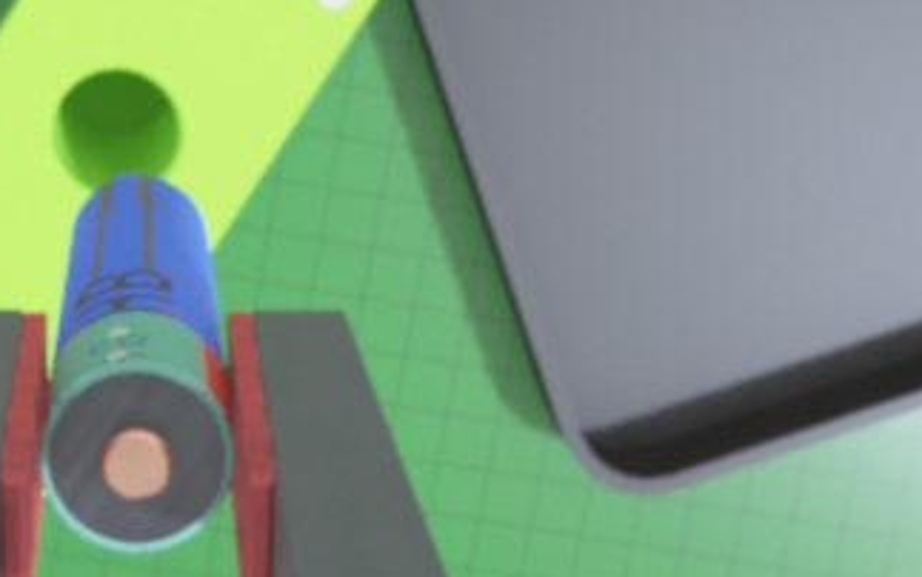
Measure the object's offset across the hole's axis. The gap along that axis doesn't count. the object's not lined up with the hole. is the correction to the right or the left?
to the left

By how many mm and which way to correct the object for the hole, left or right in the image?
3.2 mm left

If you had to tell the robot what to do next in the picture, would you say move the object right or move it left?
I'd say move it left.

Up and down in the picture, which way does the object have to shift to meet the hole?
Up

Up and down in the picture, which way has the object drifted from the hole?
Down
